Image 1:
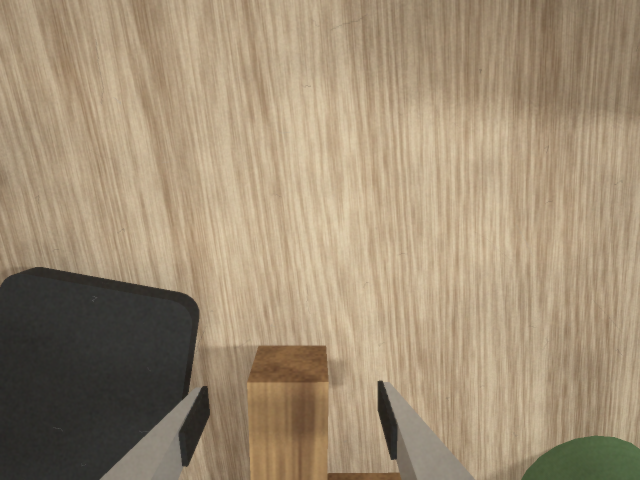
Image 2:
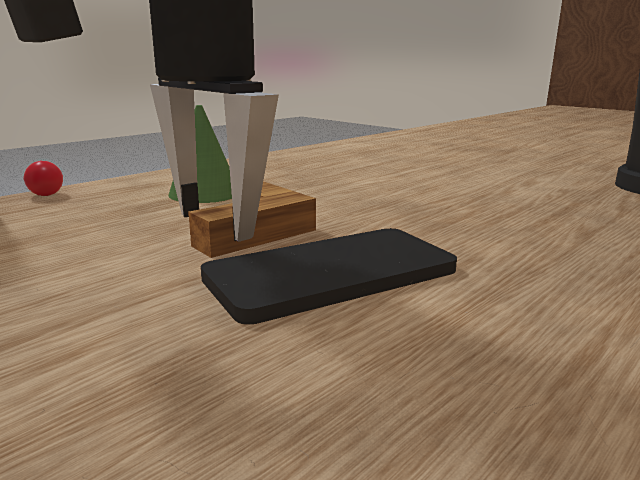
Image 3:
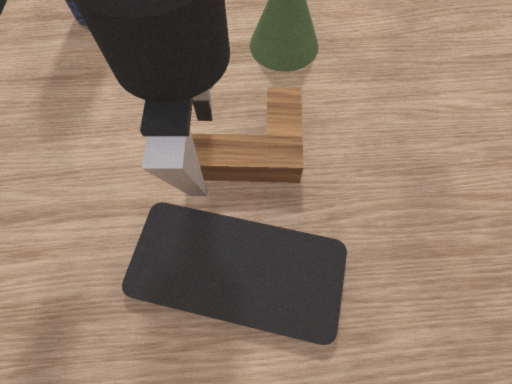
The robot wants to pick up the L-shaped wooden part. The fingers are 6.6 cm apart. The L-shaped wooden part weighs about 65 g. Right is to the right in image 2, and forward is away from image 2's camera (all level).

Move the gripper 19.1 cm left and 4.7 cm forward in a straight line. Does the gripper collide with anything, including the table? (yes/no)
yes
